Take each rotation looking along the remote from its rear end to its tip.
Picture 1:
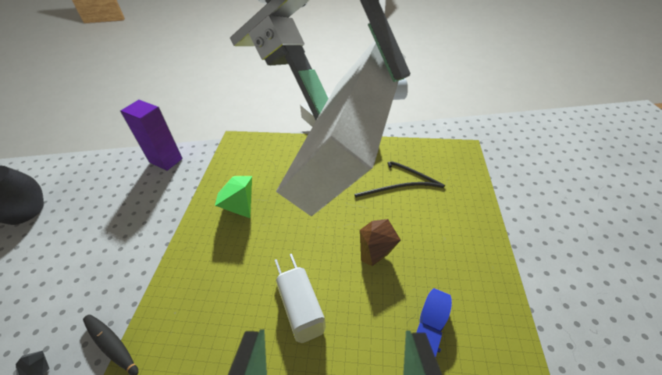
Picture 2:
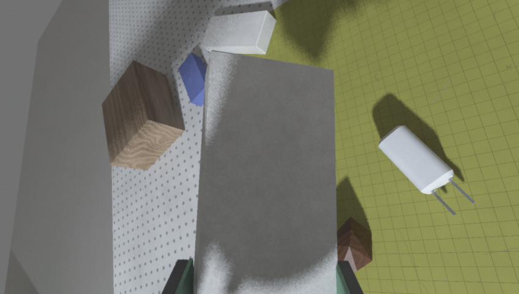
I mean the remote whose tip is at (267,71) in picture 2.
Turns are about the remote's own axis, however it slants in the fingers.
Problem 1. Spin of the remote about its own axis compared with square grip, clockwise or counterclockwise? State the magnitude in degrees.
clockwise, 17 degrees

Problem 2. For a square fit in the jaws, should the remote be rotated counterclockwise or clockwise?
counterclockwise
